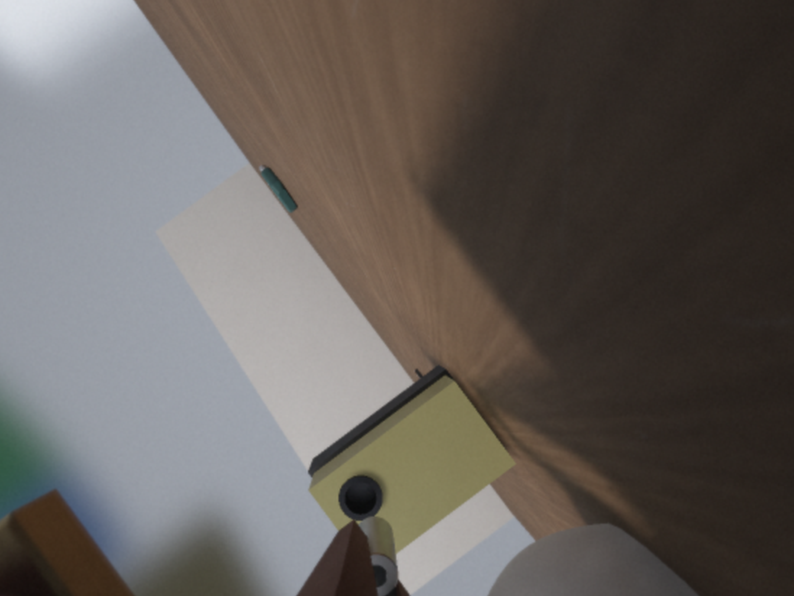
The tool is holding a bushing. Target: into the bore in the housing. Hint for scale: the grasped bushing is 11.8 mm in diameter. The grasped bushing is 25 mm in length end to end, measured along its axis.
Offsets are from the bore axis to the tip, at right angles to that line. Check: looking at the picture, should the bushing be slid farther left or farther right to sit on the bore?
Farther left
